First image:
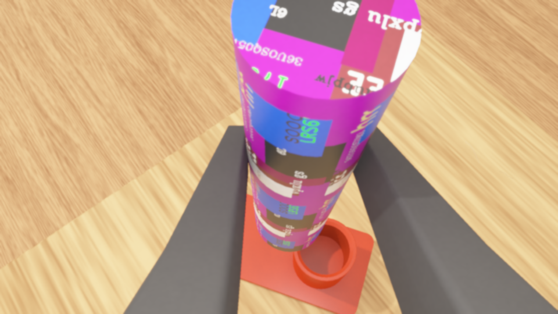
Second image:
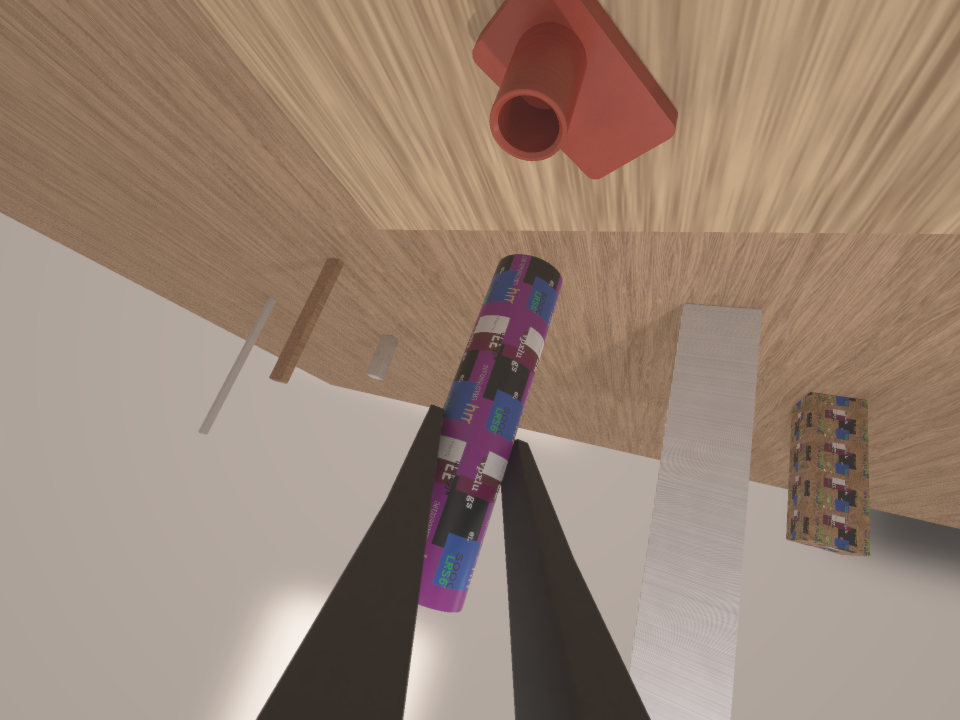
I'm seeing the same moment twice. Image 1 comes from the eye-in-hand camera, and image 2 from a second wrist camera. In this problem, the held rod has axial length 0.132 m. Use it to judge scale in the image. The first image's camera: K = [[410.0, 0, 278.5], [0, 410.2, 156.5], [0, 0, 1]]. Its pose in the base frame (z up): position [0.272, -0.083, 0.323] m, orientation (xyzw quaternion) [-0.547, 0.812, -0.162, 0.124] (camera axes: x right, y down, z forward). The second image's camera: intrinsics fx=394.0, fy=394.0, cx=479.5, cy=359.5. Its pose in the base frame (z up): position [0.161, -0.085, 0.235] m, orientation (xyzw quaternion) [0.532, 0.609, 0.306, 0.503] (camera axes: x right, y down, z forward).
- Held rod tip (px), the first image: [289, 218]
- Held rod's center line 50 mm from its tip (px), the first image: [295, 182]
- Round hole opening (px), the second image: [527, 128]
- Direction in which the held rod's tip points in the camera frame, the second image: [0.32, -0.89, 0.33]
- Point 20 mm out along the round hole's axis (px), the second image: [516, 158]
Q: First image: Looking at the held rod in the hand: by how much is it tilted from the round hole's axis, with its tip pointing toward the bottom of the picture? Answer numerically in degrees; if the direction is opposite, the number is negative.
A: -1
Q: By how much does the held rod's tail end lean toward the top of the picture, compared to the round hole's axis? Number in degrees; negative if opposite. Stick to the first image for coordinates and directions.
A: -1
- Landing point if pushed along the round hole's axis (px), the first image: [289, 250]
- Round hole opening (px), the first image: [325, 248]
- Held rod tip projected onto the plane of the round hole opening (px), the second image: [567, 147]
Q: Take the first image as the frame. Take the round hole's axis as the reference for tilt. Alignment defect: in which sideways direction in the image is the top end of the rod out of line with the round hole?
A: Right
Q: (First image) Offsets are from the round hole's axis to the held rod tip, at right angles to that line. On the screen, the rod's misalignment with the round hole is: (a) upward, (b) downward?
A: (b) downward
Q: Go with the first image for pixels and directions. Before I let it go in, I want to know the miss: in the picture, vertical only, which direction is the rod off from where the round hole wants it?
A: Down
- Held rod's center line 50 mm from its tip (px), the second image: [495, 375]
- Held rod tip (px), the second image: [529, 276]
